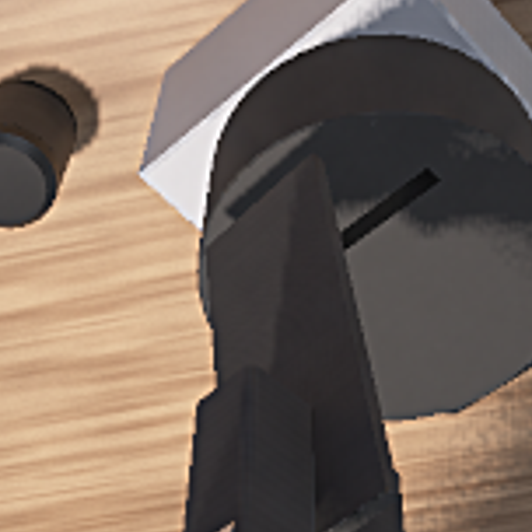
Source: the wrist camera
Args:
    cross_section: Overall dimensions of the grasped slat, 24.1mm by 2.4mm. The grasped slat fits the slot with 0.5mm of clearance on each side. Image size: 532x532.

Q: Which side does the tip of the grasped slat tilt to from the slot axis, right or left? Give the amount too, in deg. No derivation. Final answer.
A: 7° left
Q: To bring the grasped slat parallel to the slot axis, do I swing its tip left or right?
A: right
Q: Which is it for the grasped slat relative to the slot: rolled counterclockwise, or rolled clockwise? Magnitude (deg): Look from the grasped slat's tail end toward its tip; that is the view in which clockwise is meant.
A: 3° counterclockwise
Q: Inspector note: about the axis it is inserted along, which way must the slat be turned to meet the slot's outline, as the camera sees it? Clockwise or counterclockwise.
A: clockwise
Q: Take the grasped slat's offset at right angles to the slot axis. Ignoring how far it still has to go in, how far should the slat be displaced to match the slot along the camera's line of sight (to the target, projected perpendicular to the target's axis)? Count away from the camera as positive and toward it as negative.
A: +8.1 mm
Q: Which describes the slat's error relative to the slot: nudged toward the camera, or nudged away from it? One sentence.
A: It's nudged toward the camera.
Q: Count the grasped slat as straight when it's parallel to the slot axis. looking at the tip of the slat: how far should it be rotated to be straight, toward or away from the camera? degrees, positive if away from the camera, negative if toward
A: +4°
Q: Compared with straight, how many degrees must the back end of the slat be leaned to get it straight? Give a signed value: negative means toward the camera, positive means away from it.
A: -4°
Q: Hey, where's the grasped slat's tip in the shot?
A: (262, 204)
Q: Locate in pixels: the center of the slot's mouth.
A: (374, 218)
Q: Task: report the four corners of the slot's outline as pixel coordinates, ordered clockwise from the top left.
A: (311, 253), (427, 167), (440, 181), (324, 265)
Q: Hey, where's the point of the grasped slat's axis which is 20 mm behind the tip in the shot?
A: (274, 284)
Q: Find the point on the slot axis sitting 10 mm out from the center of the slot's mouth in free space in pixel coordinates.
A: (377, 250)
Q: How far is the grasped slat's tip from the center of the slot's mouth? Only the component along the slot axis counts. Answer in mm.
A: 8.9 mm
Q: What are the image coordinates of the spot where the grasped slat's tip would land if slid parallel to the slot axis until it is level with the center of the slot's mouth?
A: (264, 176)
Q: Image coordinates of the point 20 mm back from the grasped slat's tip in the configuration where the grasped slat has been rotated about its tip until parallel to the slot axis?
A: (257, 276)
